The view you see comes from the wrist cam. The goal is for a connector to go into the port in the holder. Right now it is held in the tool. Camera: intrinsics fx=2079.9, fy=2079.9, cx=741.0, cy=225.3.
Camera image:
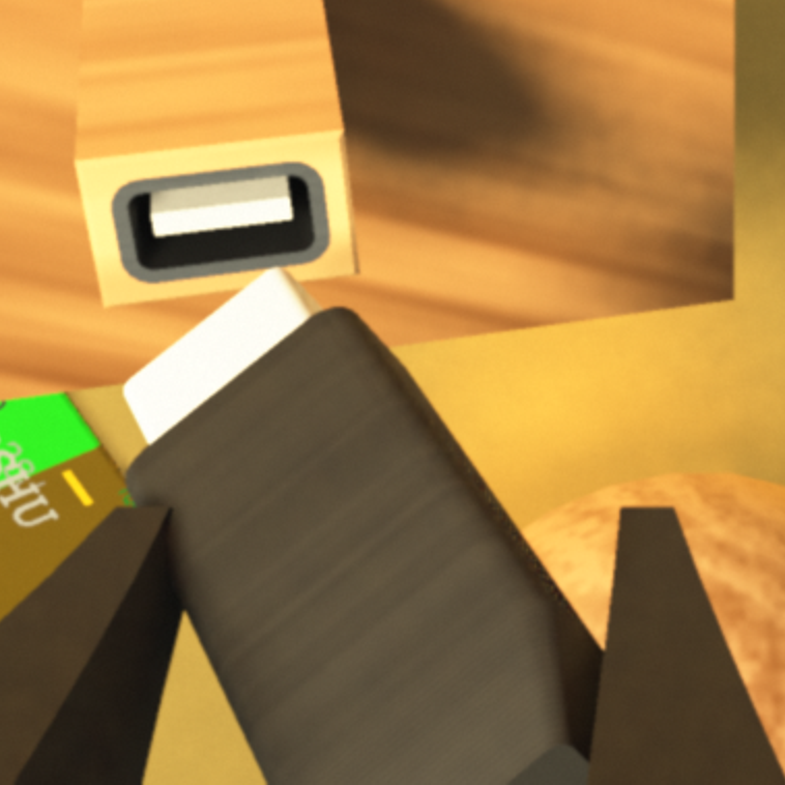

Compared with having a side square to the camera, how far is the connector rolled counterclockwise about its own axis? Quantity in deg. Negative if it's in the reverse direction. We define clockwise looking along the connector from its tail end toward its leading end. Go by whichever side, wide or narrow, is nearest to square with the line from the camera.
+11.6

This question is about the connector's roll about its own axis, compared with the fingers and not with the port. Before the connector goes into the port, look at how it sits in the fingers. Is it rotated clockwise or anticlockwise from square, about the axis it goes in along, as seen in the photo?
It's rotated anticlockwise from square.

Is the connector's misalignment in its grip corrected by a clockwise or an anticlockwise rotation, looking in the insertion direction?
Clockwise

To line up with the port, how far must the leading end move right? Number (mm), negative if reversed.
0

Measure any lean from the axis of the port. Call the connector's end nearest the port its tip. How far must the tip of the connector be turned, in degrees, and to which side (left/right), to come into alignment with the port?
15.4 degrees, right

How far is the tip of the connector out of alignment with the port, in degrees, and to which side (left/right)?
15.4 degrees, left

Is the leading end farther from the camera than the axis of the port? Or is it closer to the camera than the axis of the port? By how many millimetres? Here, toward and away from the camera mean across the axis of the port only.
Closer, 5 mm

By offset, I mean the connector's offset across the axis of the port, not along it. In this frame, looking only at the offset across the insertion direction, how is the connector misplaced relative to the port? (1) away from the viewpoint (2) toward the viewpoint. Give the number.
2

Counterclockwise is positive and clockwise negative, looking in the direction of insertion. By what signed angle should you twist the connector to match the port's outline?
-28.1°
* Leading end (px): (226, 352)
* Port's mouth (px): (222, 222)
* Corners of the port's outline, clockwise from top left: (125, 194), (306, 173), (316, 249), (139, 271)
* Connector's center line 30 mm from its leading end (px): (418, 681)
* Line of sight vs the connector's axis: 37.1 degrees
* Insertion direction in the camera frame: [-0.24, -0.52, 0.82]
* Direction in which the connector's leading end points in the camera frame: [-0.49, -0.48, 0.73]
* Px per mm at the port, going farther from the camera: 12.4
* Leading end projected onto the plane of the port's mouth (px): (215, 156)
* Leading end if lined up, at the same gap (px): (235, 424)
